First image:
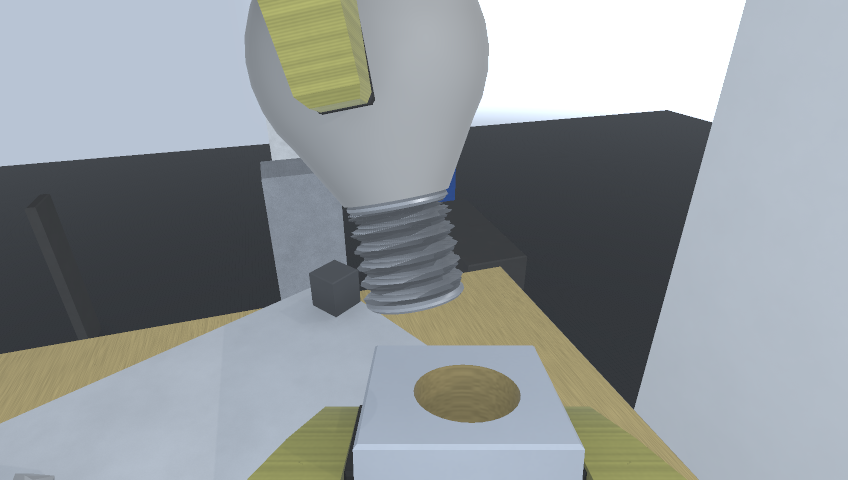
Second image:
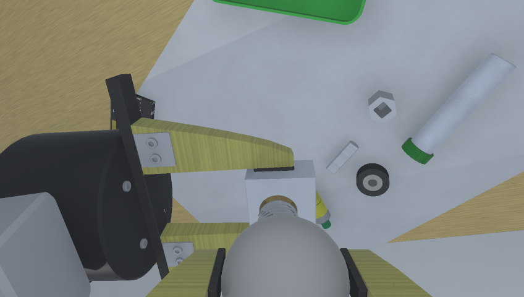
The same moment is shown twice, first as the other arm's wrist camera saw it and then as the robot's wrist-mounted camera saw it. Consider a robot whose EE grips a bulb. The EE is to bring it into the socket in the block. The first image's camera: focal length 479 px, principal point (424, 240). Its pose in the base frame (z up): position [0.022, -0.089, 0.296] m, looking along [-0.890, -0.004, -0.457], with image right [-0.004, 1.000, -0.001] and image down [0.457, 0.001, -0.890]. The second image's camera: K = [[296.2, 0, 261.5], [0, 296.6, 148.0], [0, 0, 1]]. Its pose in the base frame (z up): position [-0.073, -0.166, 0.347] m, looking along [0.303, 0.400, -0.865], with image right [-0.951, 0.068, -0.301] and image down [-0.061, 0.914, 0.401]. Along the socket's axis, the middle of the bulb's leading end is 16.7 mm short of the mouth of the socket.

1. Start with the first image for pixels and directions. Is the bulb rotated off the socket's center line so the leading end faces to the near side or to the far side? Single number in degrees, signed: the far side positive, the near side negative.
-4
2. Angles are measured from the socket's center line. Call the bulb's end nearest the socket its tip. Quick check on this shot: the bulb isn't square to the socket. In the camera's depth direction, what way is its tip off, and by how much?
Toward the camera, 4°
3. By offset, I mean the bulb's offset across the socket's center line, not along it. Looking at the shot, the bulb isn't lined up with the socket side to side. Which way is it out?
Left
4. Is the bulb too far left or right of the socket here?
left
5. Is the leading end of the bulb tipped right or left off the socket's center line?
Right
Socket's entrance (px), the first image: (466, 390)
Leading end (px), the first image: (415, 298)
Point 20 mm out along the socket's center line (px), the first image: (469, 280)
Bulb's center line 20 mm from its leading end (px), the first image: (392, 178)
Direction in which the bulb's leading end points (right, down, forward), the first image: [0.18, 0.97, 0.15]
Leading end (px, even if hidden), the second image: (277, 218)
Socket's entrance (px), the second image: (278, 211)
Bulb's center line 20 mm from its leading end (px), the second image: (280, 244)
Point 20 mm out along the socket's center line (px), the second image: (277, 240)
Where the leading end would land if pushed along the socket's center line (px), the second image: (278, 195)
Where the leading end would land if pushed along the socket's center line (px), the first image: (416, 388)
